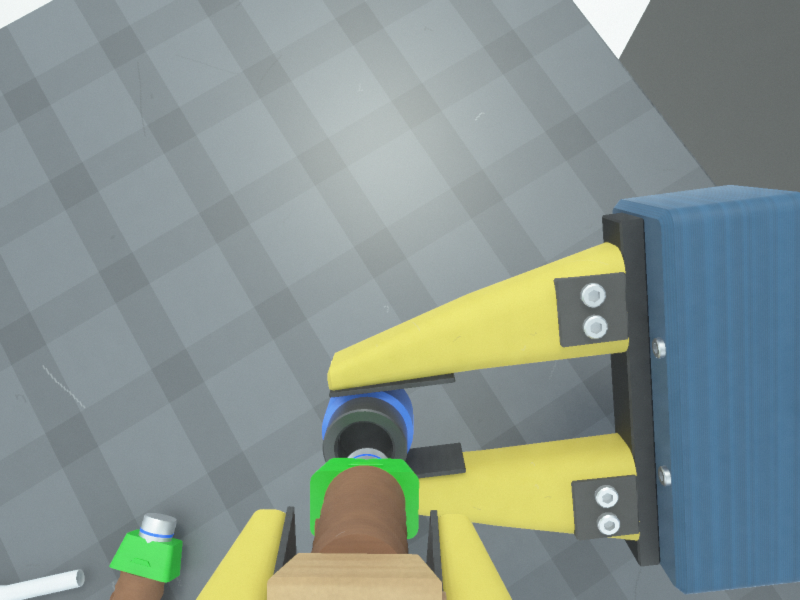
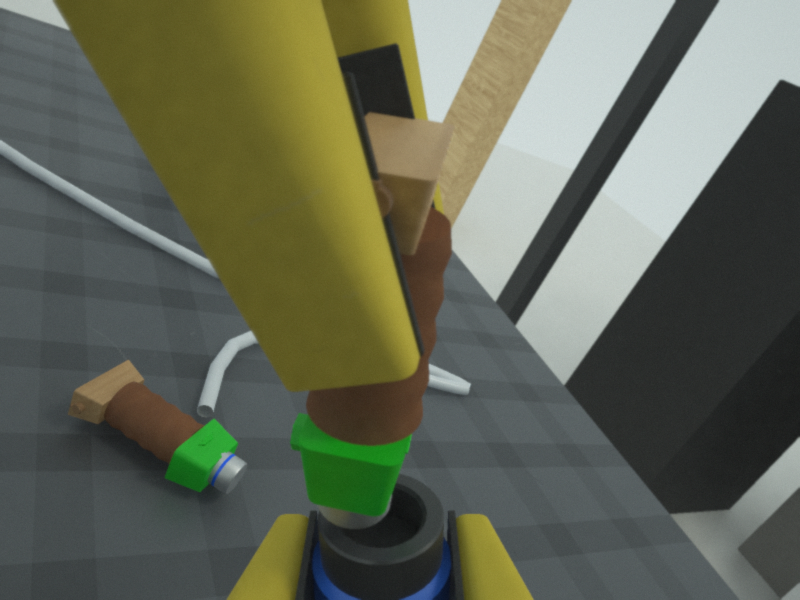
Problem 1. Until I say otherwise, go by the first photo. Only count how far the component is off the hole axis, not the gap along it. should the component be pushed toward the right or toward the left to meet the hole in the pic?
toward the left
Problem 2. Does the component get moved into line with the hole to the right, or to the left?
left
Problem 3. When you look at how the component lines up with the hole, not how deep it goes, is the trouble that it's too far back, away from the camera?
Yes
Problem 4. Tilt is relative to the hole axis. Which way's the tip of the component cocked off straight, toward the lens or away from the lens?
Away
